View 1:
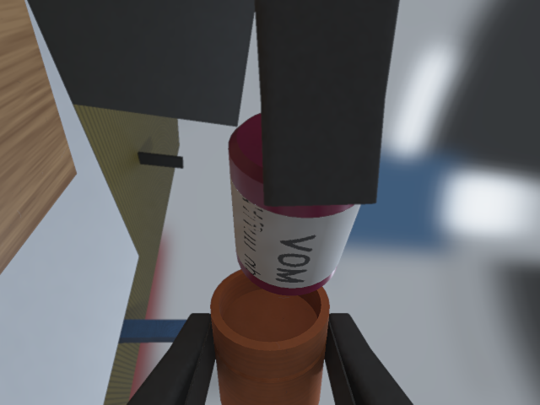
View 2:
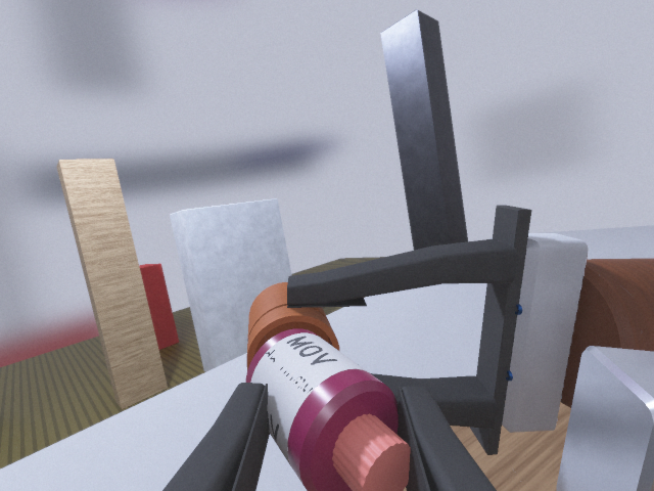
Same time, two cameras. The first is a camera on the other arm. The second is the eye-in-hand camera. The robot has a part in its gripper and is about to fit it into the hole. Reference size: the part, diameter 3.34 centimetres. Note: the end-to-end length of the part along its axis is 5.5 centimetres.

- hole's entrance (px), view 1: [270, 298]
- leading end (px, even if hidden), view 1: [286, 251]
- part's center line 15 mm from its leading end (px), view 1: [290, 221]
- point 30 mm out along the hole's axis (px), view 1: [270, 219]
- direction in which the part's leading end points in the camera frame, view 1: [-0.04, 0.72, 0.69]
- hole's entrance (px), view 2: [294, 359]
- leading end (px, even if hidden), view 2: [286, 369]
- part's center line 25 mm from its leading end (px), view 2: [322, 406]
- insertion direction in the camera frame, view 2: [-0.20, -0.22, 0.96]
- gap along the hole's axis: 15.8 mm
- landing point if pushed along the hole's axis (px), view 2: [283, 348]
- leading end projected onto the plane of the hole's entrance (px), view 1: [285, 289]

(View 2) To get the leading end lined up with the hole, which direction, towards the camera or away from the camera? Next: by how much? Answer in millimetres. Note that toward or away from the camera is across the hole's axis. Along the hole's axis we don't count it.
away, 6.1 mm

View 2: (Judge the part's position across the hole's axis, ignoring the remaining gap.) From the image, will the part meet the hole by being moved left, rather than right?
No

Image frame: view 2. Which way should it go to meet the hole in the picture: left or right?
Right

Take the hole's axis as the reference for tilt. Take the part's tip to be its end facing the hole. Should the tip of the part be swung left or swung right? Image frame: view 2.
It should be swung right.

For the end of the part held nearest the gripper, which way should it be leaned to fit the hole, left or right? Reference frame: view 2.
left

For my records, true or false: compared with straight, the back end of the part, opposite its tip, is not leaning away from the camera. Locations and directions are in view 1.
True
